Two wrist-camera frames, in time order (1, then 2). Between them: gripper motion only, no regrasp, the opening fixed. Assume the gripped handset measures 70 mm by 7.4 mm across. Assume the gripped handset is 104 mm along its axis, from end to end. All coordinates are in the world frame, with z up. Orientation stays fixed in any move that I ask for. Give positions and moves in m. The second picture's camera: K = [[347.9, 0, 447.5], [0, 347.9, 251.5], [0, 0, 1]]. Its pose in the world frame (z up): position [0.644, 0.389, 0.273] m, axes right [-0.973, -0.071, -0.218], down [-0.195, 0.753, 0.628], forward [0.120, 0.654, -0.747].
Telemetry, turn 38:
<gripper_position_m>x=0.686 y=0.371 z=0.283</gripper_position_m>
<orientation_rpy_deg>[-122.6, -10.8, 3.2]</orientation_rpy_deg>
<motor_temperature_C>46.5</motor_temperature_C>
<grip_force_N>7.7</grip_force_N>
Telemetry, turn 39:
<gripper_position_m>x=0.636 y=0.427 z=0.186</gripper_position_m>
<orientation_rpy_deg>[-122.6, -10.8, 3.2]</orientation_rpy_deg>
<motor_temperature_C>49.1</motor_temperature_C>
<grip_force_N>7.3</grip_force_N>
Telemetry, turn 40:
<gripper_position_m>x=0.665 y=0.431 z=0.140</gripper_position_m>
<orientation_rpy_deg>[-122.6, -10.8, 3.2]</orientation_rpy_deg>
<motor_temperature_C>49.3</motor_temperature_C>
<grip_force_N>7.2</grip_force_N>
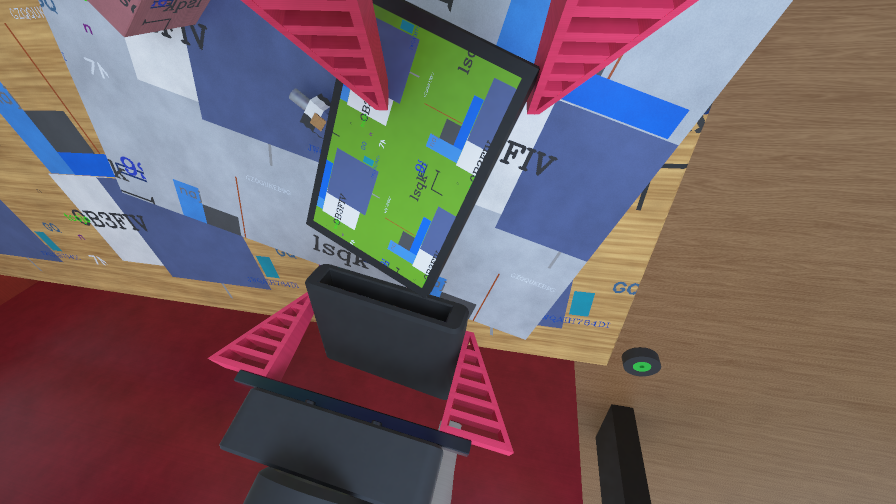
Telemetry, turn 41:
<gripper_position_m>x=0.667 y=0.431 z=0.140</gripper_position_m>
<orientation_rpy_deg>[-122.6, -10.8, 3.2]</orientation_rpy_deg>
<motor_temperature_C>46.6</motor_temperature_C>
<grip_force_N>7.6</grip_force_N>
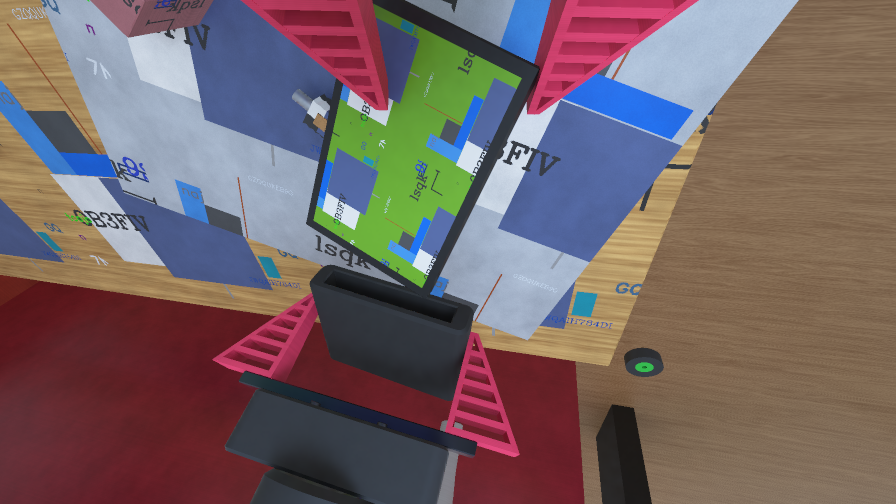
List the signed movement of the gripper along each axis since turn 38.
x=-0.019 y=0.060 z=-0.143
